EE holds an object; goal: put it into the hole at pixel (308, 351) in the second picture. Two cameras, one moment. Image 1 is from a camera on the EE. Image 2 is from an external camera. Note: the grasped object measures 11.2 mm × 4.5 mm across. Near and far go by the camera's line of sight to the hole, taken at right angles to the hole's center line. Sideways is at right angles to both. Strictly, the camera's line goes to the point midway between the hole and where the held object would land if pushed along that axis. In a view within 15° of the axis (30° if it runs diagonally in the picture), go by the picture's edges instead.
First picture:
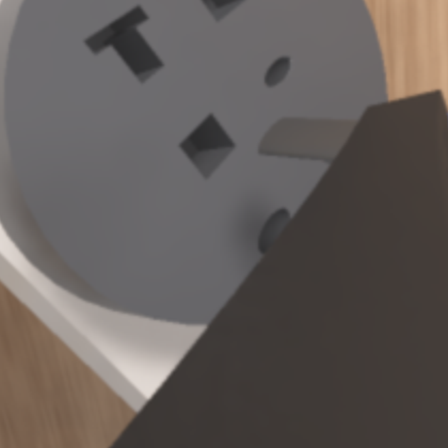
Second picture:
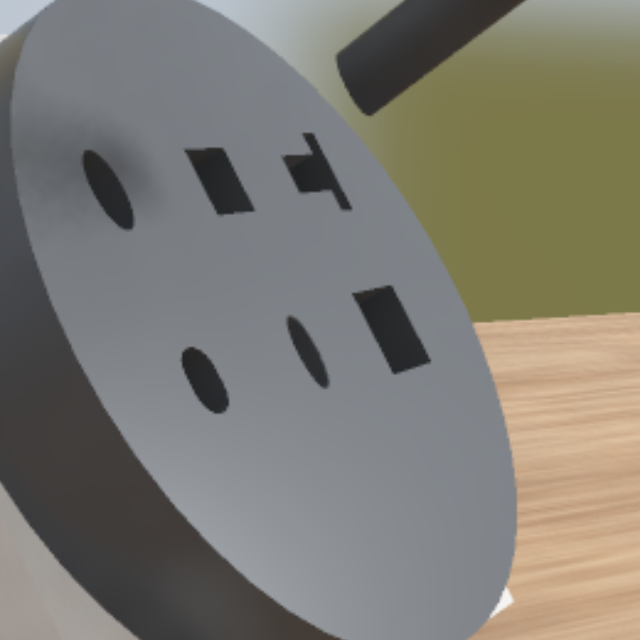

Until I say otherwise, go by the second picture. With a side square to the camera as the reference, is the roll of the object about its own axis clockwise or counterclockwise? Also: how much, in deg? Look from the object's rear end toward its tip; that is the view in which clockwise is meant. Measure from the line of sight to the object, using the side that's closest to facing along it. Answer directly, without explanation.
19 degrees clockwise

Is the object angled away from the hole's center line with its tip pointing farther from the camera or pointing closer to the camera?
farther

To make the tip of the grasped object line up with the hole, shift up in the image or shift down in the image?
down

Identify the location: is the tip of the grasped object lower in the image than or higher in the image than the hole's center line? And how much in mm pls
31.0 mm higher
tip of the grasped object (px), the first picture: (272, 135)
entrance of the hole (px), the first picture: (278, 71)
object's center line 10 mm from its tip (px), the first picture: (307, 137)
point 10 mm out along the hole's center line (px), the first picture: (301, 65)
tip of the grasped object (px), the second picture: (351, 86)
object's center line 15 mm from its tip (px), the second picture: (419, 33)
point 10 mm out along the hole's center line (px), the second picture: (357, 323)
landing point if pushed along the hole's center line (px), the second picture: (221, 173)
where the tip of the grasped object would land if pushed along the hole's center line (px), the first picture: (202, 145)
